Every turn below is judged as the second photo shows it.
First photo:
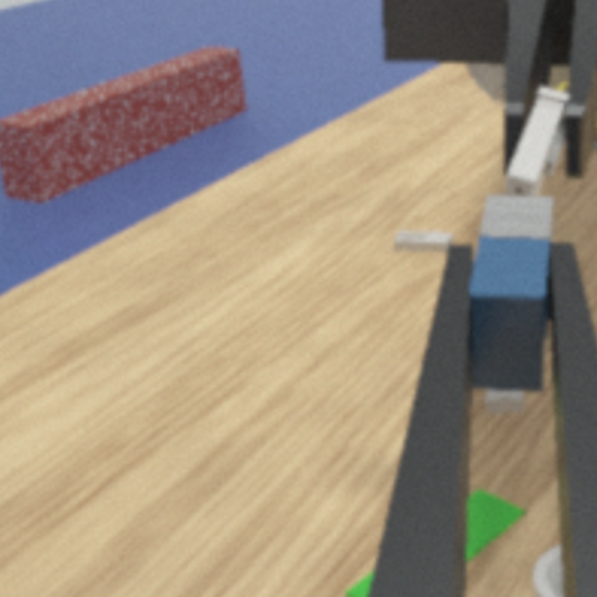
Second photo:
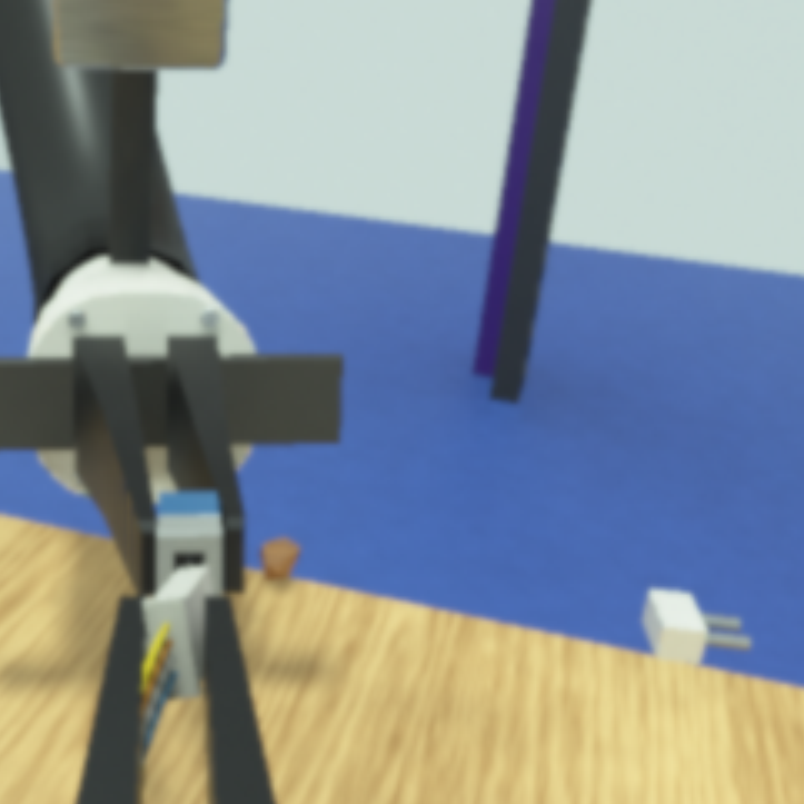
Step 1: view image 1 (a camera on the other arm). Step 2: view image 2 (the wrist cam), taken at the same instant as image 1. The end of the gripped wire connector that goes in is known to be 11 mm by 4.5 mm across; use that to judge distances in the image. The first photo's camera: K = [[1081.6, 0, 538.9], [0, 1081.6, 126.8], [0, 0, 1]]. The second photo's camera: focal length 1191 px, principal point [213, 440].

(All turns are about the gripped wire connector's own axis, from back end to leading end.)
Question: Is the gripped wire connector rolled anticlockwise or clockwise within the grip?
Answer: anticlockwise
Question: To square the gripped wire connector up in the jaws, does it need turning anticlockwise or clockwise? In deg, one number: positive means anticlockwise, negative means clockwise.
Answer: -10
